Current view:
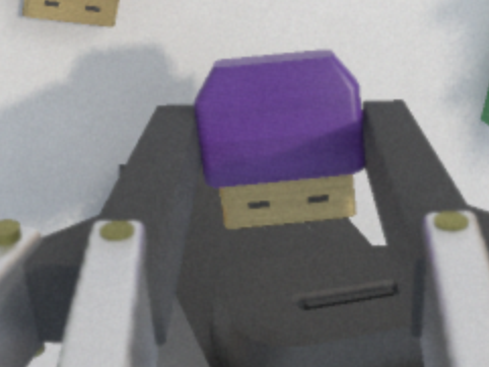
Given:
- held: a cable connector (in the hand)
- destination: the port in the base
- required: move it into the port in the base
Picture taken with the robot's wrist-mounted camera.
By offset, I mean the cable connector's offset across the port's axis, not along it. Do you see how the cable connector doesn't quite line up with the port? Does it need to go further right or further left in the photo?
It needs to go further right.

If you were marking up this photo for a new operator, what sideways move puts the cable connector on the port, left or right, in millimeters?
Right, 14.5 mm

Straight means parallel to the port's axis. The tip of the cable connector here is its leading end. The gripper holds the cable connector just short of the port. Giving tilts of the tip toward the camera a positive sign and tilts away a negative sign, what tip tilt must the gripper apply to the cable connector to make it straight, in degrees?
-6°

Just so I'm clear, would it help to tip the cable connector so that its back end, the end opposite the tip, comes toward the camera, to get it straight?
Yes

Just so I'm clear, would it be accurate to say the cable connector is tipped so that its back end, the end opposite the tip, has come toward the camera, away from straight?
No

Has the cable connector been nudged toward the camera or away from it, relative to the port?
Toward it

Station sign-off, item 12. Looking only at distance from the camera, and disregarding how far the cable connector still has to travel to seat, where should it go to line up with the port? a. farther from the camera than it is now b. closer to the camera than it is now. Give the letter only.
a

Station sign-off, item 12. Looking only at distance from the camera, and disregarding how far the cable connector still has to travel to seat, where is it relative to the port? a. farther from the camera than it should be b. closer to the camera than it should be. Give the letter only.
b

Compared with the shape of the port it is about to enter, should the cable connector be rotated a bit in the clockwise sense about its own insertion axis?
No

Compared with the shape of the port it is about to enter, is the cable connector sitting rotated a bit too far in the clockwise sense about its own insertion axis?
Yes

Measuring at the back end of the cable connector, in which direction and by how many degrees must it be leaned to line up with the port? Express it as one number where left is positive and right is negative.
-13°
